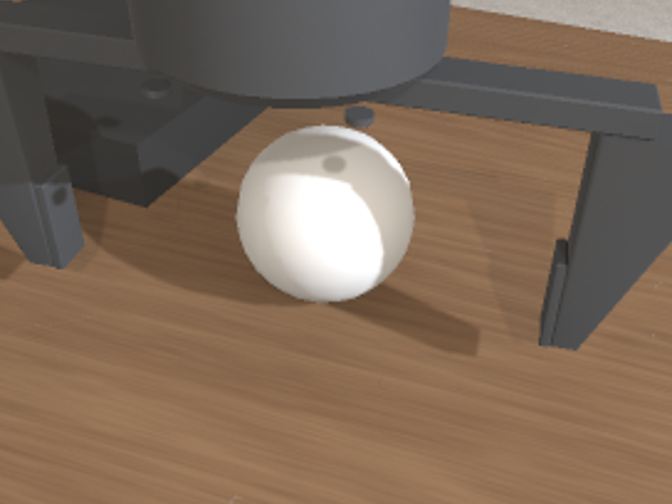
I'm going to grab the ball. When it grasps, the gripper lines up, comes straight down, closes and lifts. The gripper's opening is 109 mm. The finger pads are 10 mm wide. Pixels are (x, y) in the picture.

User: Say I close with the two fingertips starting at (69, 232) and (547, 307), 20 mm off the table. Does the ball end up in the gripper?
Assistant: No.
